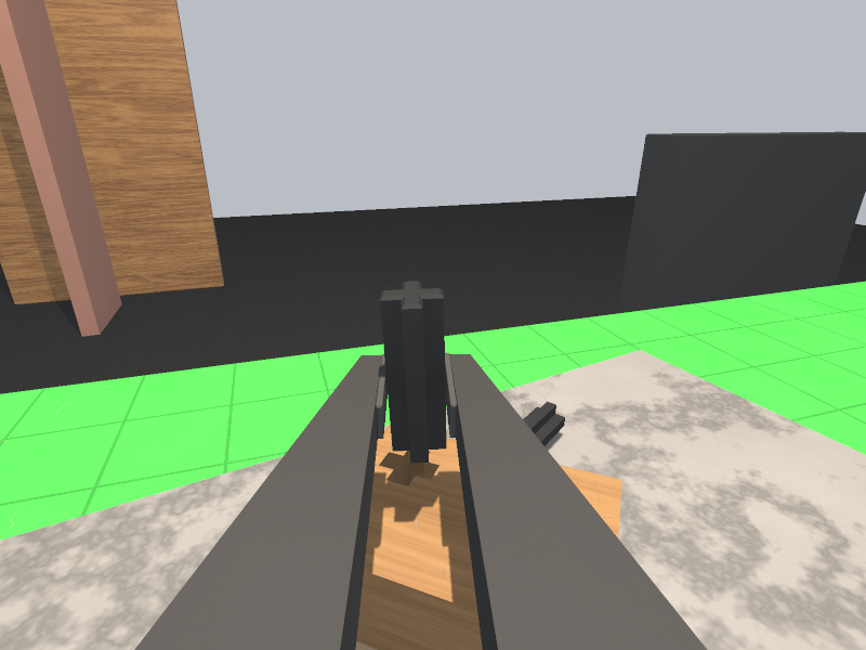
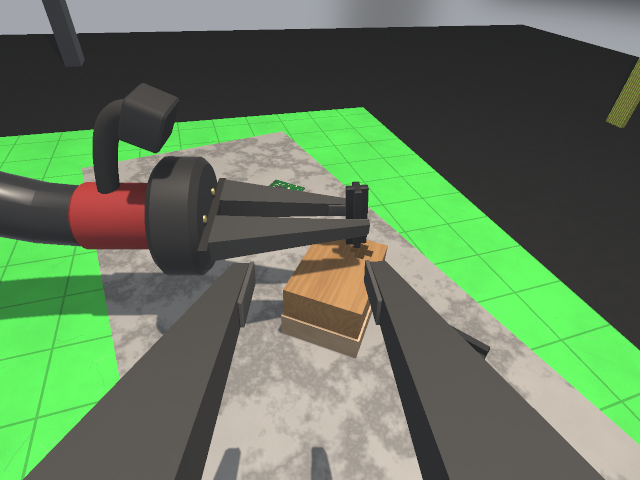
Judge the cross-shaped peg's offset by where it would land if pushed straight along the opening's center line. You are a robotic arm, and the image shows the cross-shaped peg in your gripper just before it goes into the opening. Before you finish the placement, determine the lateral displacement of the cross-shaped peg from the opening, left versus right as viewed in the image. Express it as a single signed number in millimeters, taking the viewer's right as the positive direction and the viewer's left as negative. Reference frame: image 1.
+3.2 mm

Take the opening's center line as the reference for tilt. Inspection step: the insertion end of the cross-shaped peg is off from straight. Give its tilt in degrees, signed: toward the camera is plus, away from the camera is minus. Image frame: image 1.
-5°

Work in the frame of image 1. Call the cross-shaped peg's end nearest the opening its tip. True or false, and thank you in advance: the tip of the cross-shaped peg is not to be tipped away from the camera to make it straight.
True

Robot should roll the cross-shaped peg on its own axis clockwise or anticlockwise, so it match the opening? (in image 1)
clockwise

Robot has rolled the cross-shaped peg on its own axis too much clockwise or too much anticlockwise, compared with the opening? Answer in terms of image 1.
anticlockwise

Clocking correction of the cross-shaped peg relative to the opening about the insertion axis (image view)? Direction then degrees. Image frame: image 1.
CW 24 deg

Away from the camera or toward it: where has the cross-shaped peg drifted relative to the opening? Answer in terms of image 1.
Toward it

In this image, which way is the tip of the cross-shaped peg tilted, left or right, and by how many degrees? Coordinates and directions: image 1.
Right, 2 degrees

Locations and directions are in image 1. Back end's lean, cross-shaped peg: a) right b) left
b
